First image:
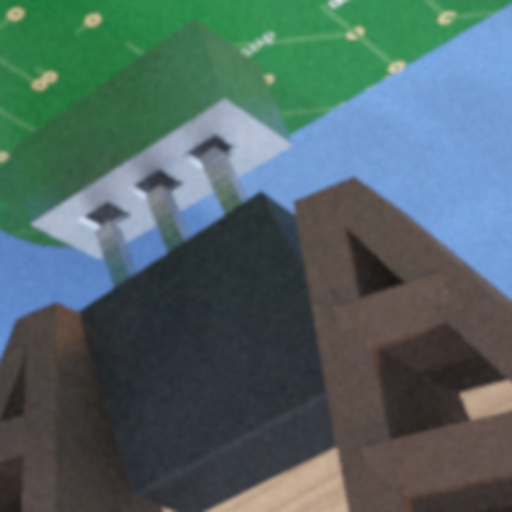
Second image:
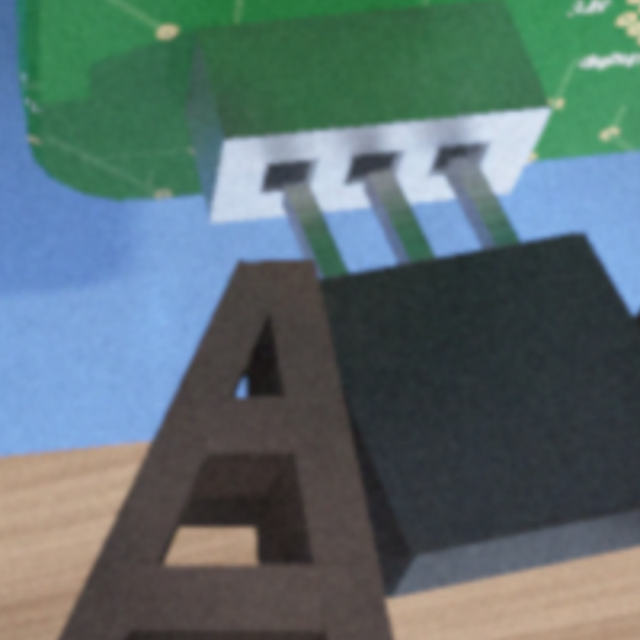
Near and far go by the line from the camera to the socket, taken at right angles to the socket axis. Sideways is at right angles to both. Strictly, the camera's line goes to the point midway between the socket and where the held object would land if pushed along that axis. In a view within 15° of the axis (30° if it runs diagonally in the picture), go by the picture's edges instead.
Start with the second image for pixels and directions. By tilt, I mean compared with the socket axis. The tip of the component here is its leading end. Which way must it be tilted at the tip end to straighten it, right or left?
right
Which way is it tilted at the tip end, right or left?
left
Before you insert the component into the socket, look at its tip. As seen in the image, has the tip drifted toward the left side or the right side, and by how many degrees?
The left side, 6.6 degrees
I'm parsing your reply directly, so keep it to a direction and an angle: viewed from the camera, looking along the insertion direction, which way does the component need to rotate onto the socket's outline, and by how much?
counterclockwise 1.7°
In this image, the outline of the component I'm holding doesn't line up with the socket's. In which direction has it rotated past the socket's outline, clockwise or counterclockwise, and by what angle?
Clockwise, 1.7°.
